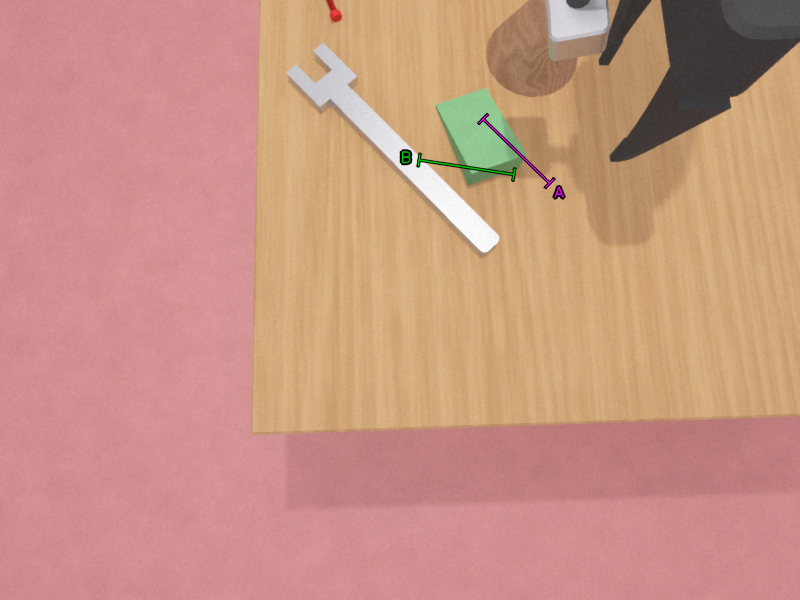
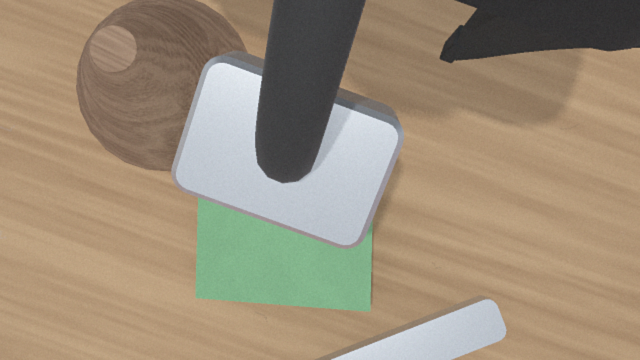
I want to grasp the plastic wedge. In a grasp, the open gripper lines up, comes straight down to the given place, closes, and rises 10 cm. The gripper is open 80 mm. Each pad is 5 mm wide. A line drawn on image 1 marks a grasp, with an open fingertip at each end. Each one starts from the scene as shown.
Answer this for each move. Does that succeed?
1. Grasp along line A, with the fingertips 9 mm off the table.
No.
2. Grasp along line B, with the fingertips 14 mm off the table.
No.
